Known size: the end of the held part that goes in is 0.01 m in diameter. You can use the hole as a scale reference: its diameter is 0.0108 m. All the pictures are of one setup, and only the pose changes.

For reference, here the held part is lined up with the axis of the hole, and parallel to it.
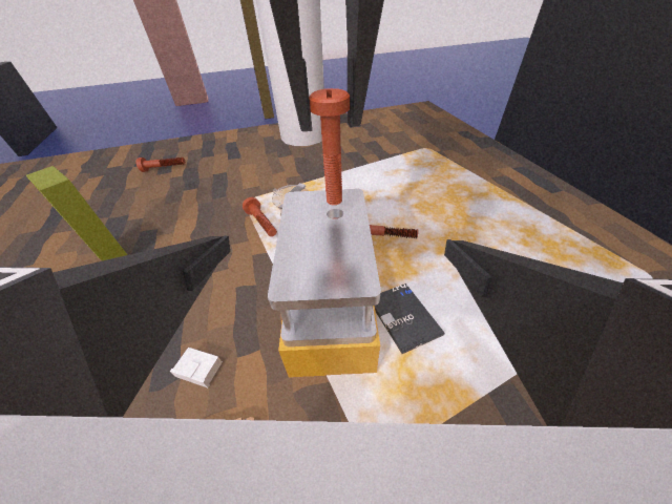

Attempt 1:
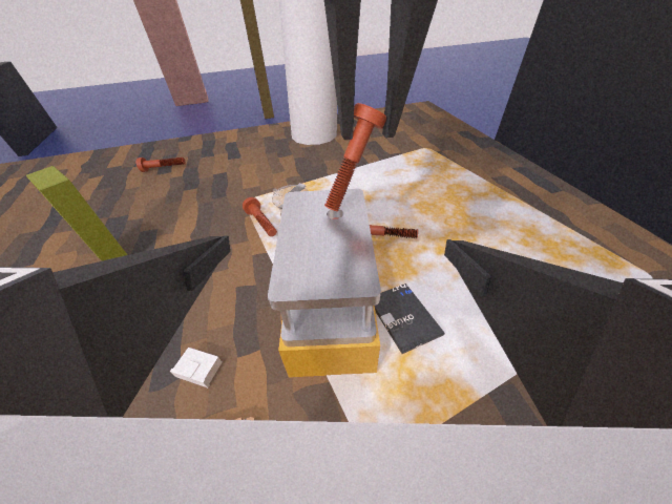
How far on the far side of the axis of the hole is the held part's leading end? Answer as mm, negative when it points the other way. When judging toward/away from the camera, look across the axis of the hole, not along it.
-0.3
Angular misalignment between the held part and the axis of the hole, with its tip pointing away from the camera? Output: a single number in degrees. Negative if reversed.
-22.8
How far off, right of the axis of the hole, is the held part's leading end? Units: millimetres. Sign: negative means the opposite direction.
-2.2
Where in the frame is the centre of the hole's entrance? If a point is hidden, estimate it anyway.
(335, 213)

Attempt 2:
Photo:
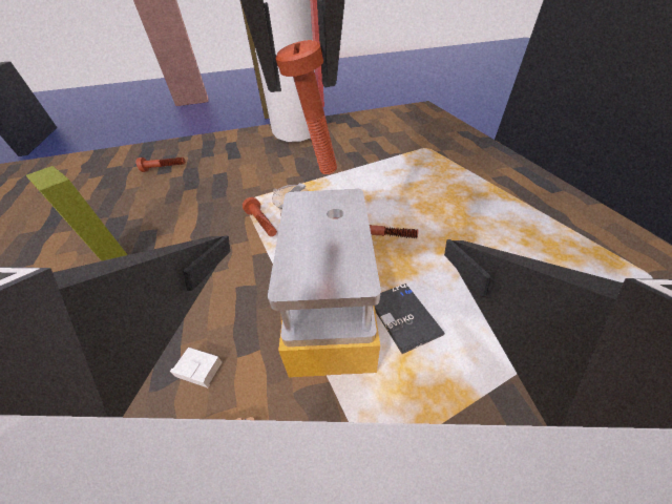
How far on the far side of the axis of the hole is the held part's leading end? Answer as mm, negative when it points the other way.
2.3
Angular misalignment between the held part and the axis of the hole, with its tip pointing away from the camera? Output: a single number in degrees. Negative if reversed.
6.5
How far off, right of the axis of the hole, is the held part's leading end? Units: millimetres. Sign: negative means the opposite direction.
-2.2
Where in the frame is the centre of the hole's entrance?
(335, 213)

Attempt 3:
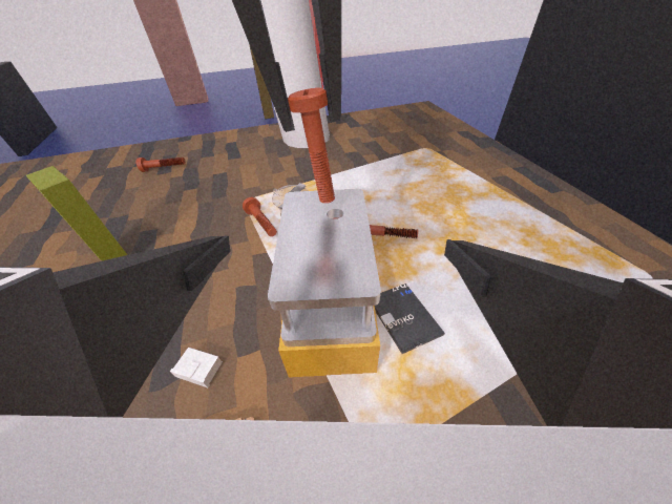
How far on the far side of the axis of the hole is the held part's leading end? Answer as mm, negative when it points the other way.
2.5
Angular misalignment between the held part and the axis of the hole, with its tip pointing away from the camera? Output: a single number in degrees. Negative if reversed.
-5.2
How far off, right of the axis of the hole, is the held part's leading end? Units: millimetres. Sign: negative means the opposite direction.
-4.3
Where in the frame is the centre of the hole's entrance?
(335, 213)

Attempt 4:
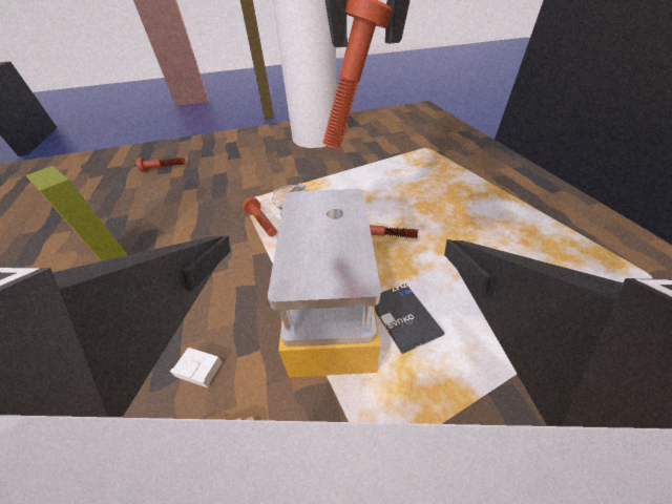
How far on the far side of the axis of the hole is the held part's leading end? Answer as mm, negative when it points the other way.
-0.3
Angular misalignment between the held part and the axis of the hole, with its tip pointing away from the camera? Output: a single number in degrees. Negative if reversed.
-7.2
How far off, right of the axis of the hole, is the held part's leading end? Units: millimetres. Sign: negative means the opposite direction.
-0.2
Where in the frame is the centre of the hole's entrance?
(335, 213)

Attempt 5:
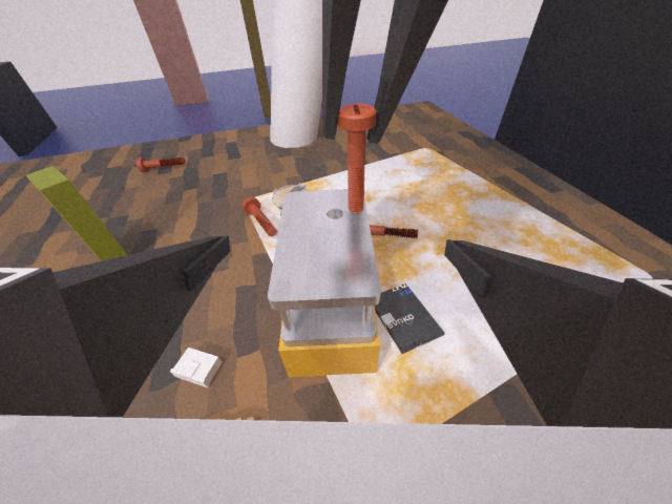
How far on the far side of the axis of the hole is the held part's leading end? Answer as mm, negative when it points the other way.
2.5
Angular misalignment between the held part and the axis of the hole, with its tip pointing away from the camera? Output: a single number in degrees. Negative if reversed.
0.3
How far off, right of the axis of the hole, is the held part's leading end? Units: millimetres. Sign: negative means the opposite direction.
13.2
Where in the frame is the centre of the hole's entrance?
(335, 213)
